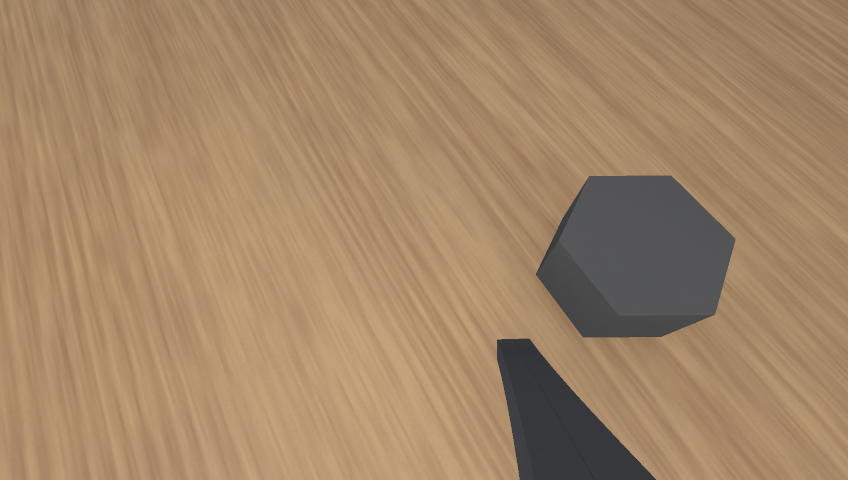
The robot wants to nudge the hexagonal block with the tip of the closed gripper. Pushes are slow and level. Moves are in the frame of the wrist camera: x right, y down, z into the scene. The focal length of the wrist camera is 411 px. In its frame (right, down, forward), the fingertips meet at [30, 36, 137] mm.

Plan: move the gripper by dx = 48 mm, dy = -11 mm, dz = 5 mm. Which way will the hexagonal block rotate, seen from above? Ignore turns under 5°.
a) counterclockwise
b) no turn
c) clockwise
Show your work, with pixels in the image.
The push goes from [512, 347] to [648, 311].
In the image, it goes mostly right.
The center of mass is at [626, 258]. Projected to the push's height, it's at [616, 266].
The push's line passes below the center of mass.
Pushing right, below the center of mass, turns it counterclockwise.
Answer: a

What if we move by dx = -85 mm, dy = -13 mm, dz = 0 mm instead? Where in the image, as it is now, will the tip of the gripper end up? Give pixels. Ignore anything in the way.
[256, 308]

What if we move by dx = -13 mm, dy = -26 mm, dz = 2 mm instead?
[473, 268]

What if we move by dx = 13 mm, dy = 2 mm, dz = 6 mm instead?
[546, 349]

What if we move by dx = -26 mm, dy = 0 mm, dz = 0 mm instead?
[434, 347]
